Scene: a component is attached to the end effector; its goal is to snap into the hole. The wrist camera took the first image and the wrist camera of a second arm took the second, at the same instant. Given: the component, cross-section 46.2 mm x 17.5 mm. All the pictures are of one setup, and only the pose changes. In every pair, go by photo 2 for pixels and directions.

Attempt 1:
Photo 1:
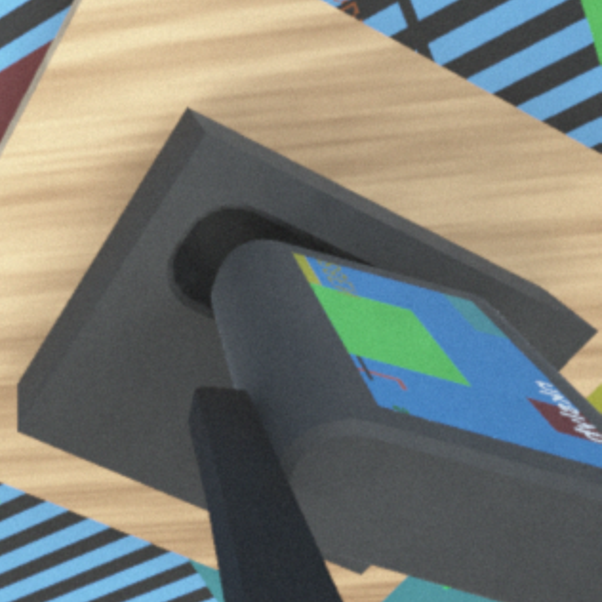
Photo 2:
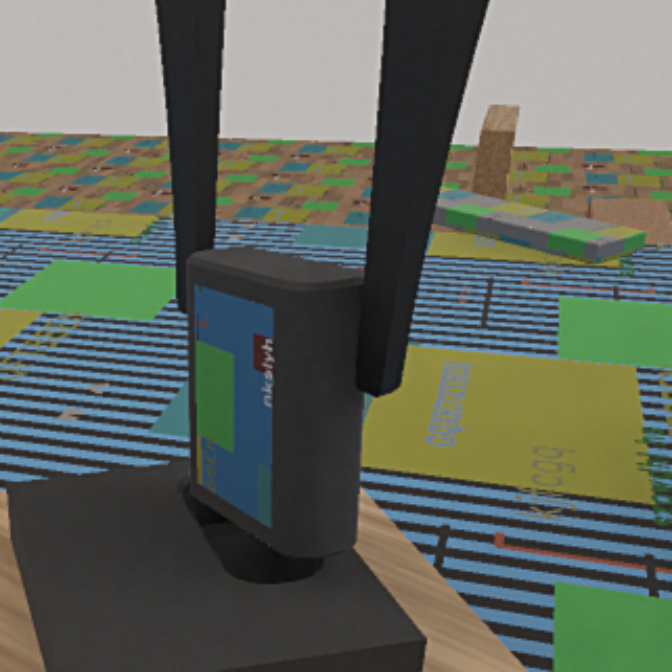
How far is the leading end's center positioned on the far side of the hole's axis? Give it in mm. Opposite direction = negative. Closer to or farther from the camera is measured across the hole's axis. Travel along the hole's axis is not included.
-4
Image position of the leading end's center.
(268,518)
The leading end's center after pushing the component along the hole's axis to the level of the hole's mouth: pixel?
(267,532)

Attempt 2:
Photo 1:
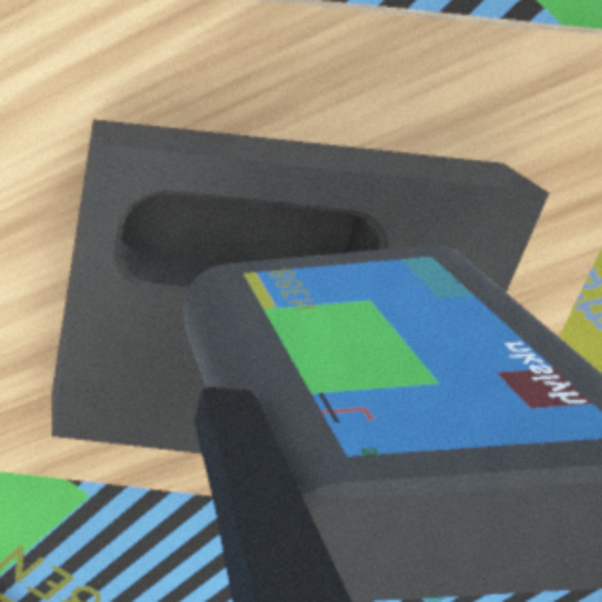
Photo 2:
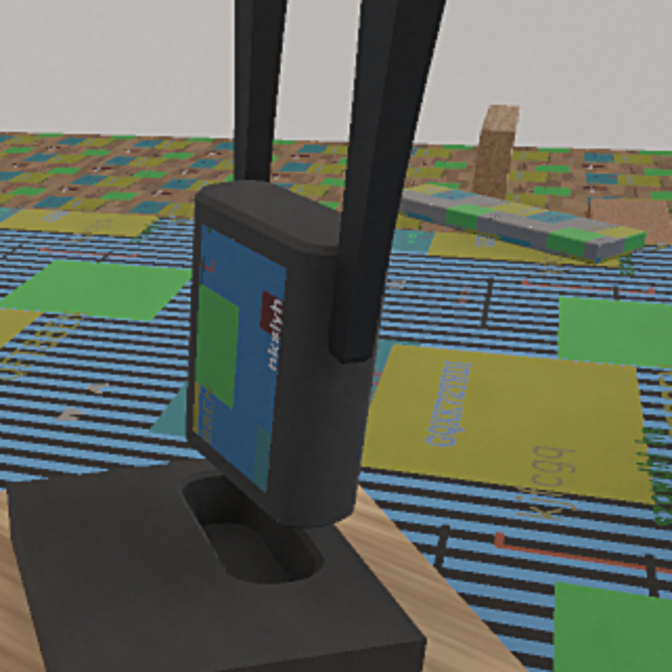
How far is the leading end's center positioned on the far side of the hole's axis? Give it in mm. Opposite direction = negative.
-8
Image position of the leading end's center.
(264,473)
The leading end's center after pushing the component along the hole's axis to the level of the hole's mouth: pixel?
(260,540)

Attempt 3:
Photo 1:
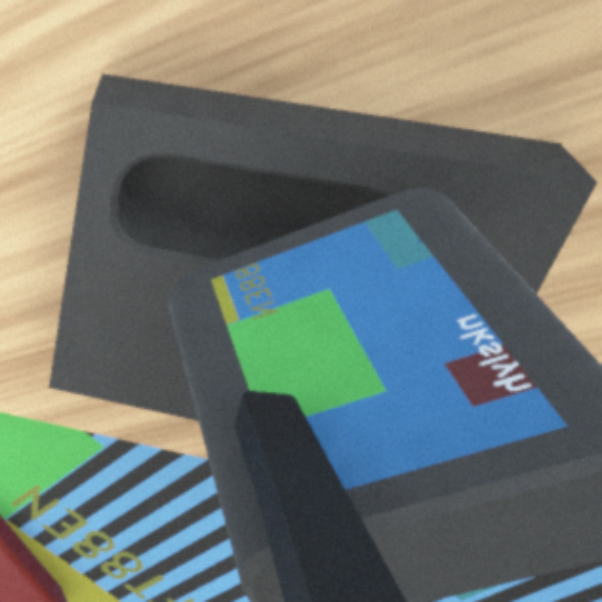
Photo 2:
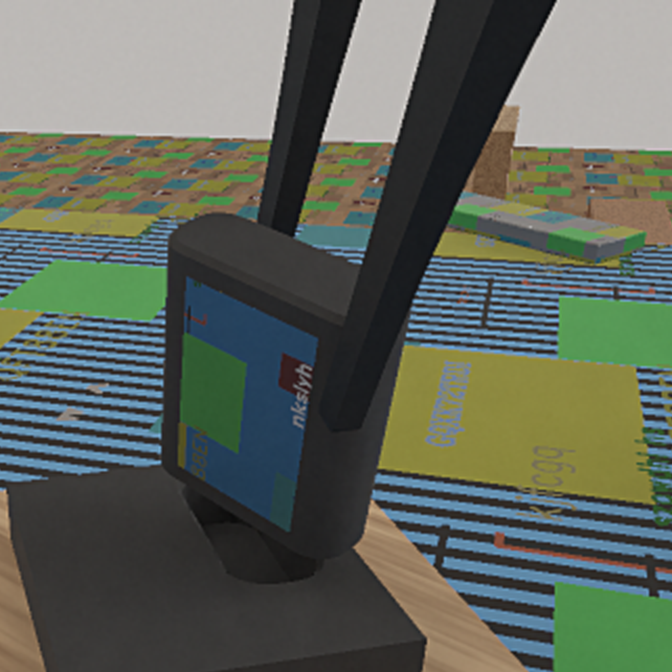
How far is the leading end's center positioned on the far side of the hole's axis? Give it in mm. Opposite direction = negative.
-8
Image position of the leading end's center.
(257,496)
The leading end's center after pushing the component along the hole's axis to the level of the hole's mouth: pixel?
(255,541)
